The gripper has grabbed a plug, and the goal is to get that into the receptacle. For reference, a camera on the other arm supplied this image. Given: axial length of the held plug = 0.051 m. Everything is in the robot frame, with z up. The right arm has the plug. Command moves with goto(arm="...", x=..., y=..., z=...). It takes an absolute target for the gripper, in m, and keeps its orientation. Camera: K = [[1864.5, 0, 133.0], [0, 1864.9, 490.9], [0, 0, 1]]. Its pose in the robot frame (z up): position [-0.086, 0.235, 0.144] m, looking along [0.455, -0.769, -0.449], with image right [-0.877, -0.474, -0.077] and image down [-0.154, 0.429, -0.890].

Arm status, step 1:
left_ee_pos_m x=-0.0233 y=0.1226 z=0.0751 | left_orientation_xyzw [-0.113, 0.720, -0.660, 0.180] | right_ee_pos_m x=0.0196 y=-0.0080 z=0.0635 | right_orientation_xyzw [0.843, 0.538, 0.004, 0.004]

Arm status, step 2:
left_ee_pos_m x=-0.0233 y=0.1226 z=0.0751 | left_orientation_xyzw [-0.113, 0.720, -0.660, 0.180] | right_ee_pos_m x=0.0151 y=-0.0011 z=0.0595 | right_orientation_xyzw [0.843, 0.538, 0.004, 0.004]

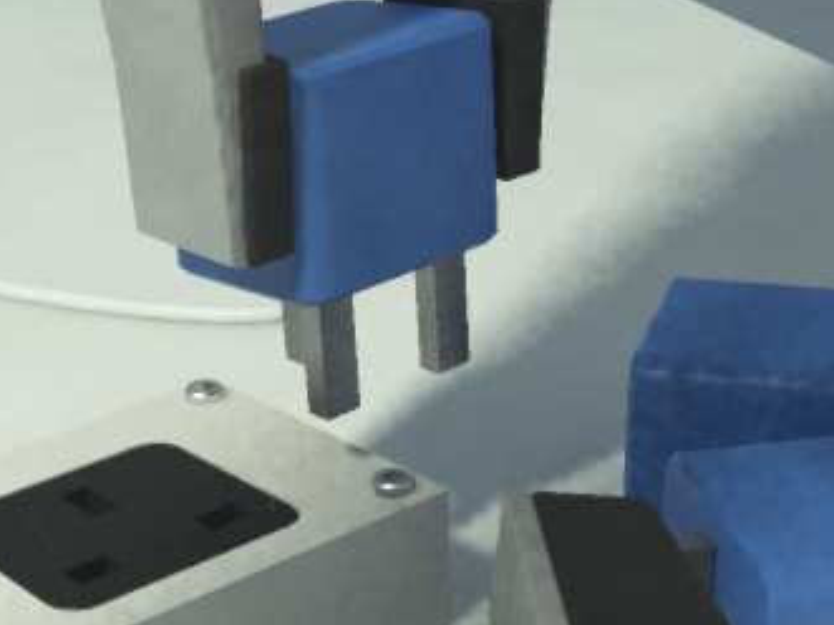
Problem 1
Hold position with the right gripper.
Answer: goto(arm="right", x=0.0151, y=-0.0011, z=0.0595)
